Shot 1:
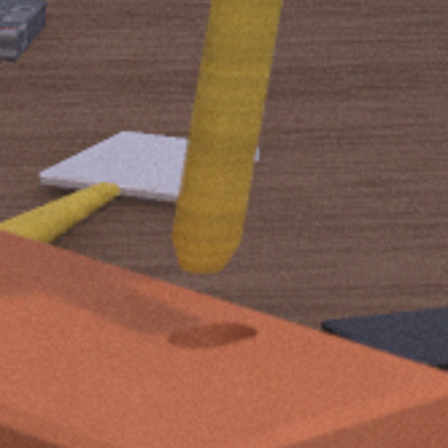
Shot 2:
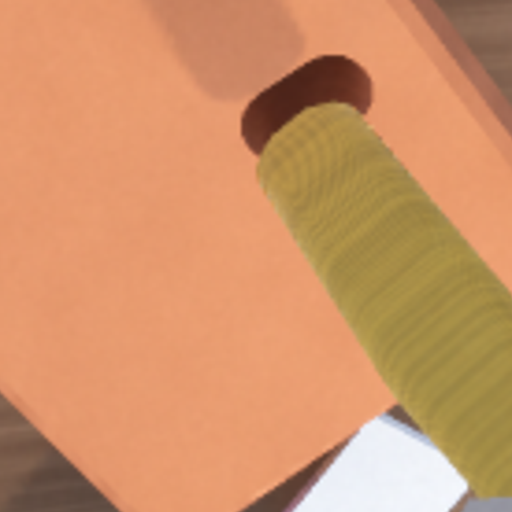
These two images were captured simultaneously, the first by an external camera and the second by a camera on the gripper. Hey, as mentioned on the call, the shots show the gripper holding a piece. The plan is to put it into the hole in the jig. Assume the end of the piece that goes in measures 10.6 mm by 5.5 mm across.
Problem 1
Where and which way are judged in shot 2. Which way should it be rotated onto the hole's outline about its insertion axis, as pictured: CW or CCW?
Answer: CW
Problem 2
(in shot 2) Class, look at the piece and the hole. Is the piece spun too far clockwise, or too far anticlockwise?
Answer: anticlockwise
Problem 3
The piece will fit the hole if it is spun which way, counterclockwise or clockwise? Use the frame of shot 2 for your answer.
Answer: clockwise
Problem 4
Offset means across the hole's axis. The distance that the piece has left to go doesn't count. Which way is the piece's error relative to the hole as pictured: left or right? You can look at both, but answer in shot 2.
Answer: Left
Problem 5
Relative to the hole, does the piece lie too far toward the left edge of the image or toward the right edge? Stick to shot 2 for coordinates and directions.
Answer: It lies too far toward the left edge.
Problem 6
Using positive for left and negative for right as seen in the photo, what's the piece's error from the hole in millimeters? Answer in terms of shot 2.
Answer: +1.3 mm
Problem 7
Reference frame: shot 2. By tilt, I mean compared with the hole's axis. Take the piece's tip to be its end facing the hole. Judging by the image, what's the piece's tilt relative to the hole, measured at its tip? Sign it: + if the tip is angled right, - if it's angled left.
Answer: -9°
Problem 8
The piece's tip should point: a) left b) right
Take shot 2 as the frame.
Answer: b
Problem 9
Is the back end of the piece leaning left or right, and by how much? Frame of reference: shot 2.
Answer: Right, 9°
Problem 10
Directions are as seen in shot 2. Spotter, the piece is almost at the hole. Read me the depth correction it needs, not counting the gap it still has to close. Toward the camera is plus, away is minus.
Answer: -1.3 mm
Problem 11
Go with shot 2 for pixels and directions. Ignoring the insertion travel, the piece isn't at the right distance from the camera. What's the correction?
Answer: Move it farther from the camera.
